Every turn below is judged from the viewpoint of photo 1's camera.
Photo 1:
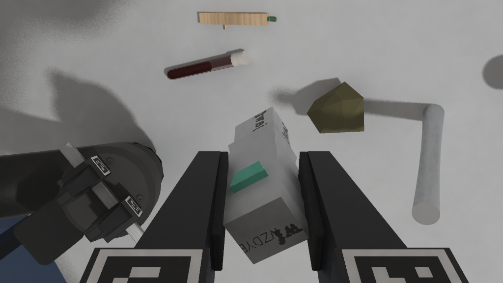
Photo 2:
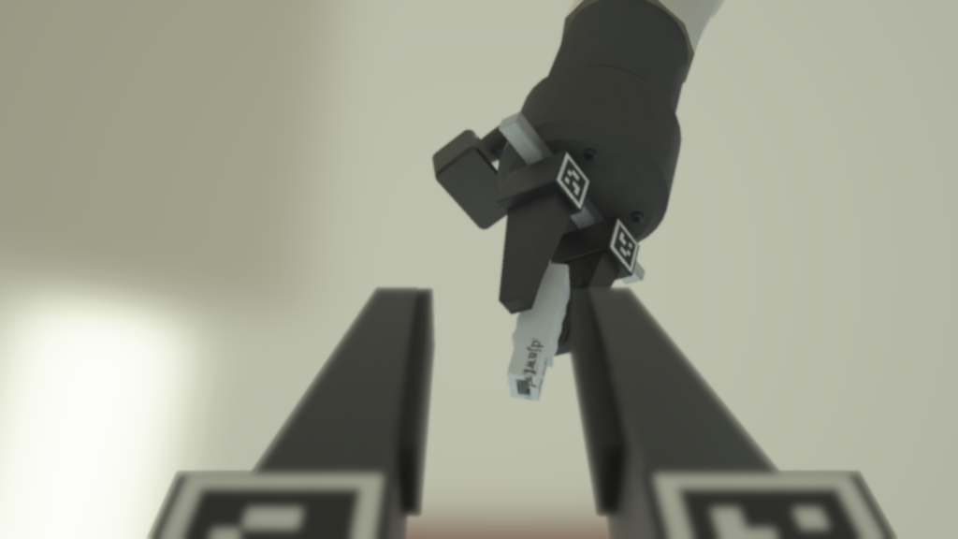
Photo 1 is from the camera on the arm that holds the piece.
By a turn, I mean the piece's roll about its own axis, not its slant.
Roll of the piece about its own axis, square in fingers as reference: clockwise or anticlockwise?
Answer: Anticlockwise
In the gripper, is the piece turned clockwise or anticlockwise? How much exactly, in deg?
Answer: Anticlockwise, 30.9°
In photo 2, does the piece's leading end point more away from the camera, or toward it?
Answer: Toward
